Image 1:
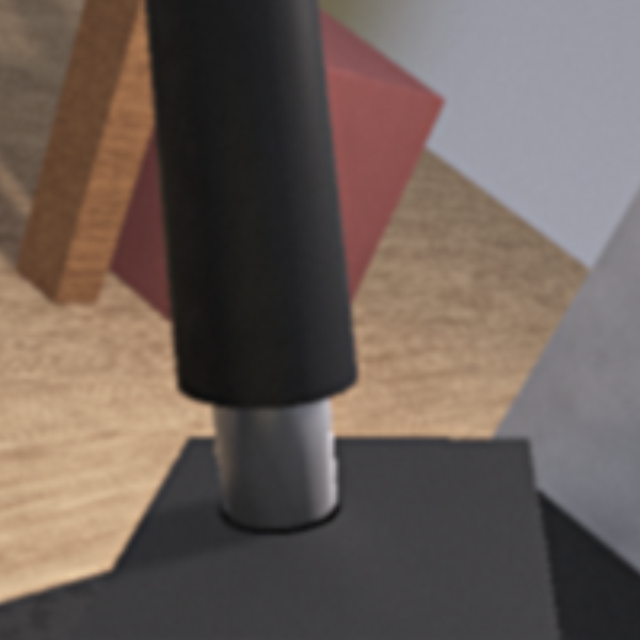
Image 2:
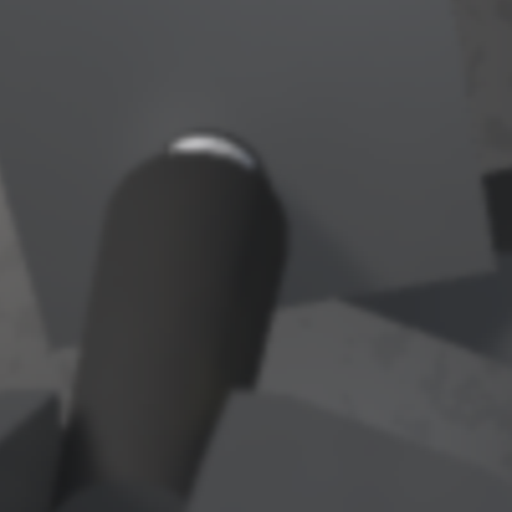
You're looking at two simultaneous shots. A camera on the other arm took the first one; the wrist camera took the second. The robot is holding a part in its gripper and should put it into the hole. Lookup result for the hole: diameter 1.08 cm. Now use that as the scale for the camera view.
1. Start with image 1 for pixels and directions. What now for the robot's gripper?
It's lined up and straight, so push it straight in.
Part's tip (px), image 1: [280, 505]
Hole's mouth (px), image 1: [280, 507]
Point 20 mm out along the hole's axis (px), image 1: [258, 286]
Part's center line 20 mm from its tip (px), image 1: [259, 283]
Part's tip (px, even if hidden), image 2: [206, 192]
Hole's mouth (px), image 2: [208, 191]
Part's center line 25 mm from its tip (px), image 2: [183, 297]
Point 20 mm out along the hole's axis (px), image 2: [191, 273]
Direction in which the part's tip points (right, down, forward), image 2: [0.01, -0.44, 0.90]
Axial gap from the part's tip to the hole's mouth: 0.2 mm
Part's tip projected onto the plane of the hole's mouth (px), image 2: [206, 191]
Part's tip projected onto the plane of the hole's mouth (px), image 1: [280, 507]
